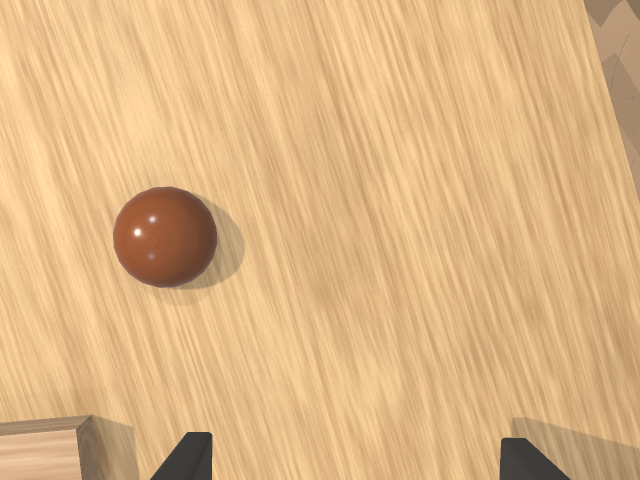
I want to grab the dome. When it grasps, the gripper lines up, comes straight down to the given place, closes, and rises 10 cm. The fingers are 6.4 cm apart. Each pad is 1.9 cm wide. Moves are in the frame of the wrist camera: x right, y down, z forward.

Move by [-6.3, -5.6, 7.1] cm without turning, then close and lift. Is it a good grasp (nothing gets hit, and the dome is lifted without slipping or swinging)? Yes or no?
Yes
